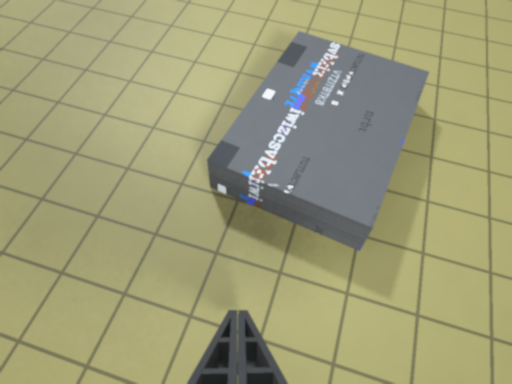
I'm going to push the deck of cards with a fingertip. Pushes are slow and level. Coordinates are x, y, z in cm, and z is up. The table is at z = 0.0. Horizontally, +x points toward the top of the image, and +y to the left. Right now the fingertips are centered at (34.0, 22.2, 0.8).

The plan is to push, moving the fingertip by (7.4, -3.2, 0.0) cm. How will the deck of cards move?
It slides along with almost no turn.

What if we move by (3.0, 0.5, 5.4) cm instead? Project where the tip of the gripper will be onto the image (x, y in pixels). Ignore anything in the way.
(219, 137)

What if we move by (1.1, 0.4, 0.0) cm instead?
(226, 286)

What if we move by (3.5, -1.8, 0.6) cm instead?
(289, 216)

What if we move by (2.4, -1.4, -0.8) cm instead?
(275, 259)

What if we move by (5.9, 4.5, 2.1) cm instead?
(116, 136)

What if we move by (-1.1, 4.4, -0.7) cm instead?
(98, 358)
